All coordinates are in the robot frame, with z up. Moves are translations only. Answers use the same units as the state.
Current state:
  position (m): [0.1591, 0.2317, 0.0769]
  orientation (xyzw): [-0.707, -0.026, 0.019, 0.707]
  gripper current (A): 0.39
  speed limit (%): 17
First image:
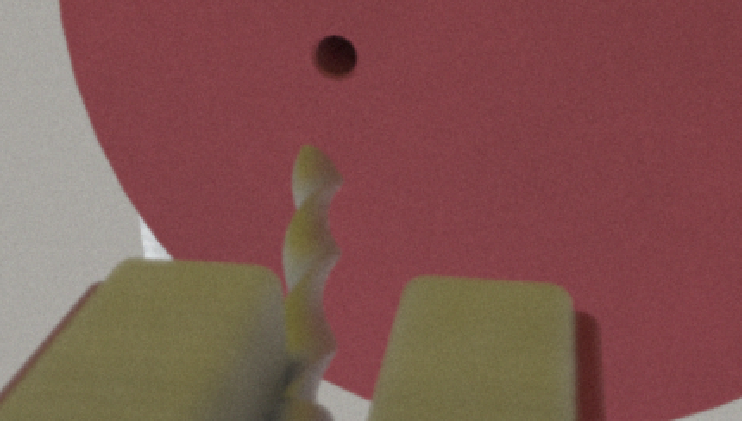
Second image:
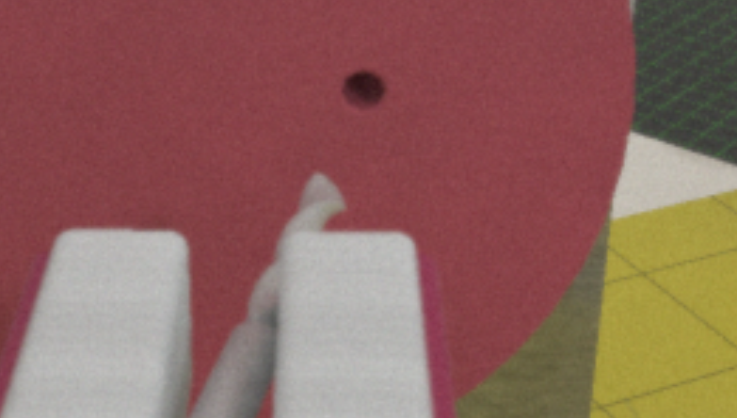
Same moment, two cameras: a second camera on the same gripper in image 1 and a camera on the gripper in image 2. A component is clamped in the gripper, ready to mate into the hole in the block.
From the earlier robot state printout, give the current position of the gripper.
[0.1591, 0.2317, 0.0769]
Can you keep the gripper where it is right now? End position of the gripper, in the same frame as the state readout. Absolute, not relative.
[0.1591, 0.2317, 0.0769]
